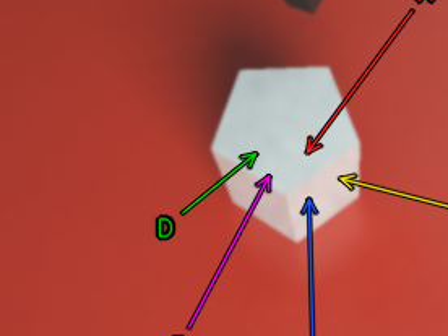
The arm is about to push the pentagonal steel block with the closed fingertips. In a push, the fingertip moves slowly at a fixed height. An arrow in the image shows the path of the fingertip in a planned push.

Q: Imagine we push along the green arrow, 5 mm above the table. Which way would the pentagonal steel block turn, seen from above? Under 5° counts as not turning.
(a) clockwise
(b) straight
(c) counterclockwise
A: a
